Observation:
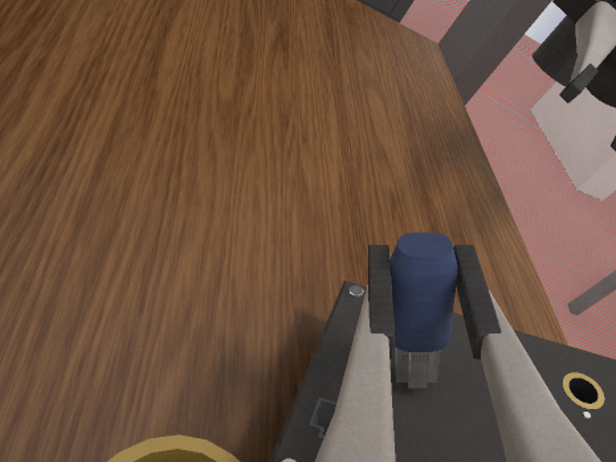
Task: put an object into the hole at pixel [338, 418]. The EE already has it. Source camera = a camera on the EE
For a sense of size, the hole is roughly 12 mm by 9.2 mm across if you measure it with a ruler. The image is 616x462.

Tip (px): [415, 373]
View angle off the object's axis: 41°
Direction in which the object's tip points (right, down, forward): [0.00, 0.87, 0.50]
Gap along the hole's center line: 0.29 cm
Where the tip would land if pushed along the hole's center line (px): [413, 379]
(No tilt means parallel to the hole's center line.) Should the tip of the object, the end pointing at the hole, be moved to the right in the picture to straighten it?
No
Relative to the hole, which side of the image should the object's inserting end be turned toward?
Left
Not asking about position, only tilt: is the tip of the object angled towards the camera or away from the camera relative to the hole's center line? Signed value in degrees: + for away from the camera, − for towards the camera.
-3
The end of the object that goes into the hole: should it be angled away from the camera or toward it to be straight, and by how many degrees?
Away from the camera, 3°
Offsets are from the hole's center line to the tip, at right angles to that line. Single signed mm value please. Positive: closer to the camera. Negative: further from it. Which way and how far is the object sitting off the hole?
-19.0
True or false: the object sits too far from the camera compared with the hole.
True
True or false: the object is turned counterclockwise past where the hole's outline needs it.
True
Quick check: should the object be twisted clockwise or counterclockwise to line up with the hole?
clockwise
